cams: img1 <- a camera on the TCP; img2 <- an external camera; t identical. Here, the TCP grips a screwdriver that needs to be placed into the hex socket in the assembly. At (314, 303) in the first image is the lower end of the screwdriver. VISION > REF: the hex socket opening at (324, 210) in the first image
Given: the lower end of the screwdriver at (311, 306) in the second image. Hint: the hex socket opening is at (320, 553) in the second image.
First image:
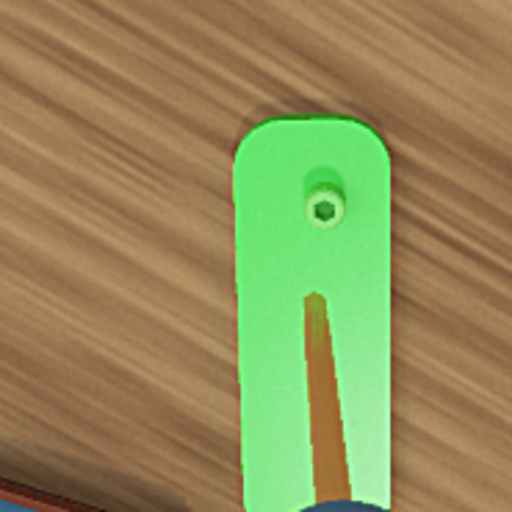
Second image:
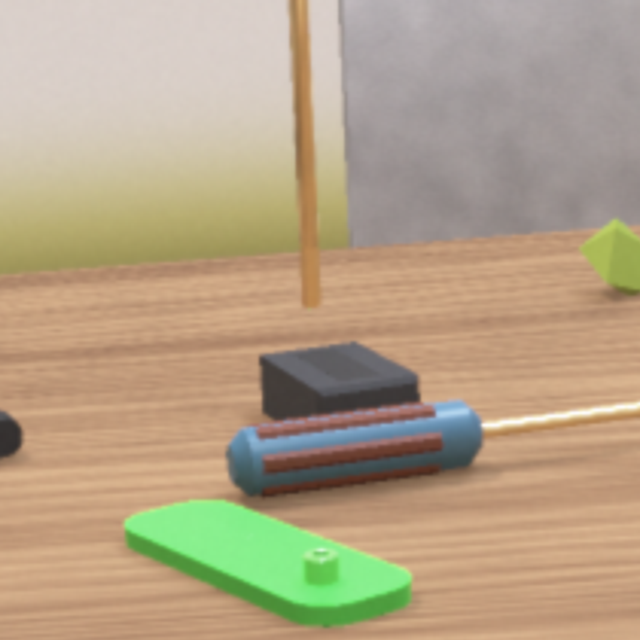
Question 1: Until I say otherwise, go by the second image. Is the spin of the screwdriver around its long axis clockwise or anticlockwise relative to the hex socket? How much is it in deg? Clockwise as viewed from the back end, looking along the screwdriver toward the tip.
Can't tell exactly from this view: somewhere between 14° clockwise and 18° anticlockwise. A closer look or another angle would help.
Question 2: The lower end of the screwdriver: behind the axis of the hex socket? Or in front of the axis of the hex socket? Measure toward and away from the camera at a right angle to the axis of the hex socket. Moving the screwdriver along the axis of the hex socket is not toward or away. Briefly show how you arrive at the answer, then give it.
The second image: tip at (311, 306), hex socket at (320, 553)
The first image: tip at (314, 303), hex socket at (324, 210)
Let g be the gap along the axis, d the offset away from the second image's camera, and s the offset to the right in the second image
s ≈ 0.7 mm
In the second image it looks 40.0 mm out along the axis: 0.95 g + 0.32 d = 40.0
In the first image it looks 11.0 mm out along the axis: 0.29 g + 0.84 d - 0.46 s = 11.0
Solving: g = 42.5 mm, d = -1.2 mm
Final answer: In front
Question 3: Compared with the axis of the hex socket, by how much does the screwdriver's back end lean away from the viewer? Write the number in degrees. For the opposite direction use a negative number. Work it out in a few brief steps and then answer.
If it were straight, the screwdriver would be seen about 79° from end-on
It's seen about 72° from end-on
Its back end leans 79 - 72 = 7° toward the viewer, so its tip points away from the viewer
Final answer: -7
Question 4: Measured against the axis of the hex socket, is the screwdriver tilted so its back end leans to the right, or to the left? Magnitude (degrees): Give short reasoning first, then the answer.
Tip at (311, 306)
30 mm back along its center line: (303, 119)
If it were straight, that would be at (302, 116)
The difference has a component of 1.3 px to the right
At about 6.46 px/mm, that's 1.3 / 6.46 = 0.2 mm
Its back end leans asin(0.2 / 30) = 0° that way
Final answer: 0°
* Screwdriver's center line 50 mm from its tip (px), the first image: (327, 441)
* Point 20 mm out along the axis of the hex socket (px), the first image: (320, 254)
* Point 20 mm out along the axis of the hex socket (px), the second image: (314, 439)
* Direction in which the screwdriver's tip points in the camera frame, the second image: [0.08, 0.89, 0.45]
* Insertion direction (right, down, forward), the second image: [0.08, 0.94, 0.34]
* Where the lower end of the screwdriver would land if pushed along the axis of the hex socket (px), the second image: (324, 555)
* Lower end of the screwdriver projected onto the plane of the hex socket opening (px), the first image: (324, 202)
